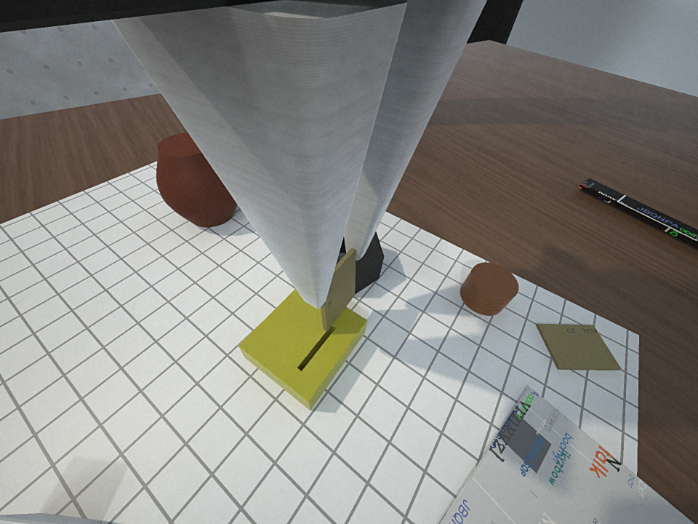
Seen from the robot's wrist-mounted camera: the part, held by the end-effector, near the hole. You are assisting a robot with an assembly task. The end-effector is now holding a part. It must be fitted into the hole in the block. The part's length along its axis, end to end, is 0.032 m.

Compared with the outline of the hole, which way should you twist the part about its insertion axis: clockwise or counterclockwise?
Twist it clockwise.
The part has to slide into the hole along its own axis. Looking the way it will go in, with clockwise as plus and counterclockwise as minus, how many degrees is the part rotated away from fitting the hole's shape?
-2°
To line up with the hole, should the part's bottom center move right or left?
left
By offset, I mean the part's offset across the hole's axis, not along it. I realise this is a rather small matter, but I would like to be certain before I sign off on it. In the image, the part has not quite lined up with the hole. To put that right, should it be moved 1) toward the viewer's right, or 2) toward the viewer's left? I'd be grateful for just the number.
2
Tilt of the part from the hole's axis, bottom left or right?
right
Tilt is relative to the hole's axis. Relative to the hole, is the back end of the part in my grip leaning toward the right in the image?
No
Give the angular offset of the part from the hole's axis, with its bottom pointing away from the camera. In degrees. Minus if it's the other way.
-4
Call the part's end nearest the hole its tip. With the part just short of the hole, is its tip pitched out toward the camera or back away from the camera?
Out toward the camera
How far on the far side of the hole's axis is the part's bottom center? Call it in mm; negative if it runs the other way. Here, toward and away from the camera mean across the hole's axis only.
16.4
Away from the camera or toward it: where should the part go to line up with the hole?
Toward it
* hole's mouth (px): (317, 346)
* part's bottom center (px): (339, 311)
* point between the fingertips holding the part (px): (336, 275)
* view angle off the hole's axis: 24°
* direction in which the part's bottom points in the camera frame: [0.00, 0.69, 0.72]
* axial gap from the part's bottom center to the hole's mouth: 1.9 mm
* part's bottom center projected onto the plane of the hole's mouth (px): (339, 313)
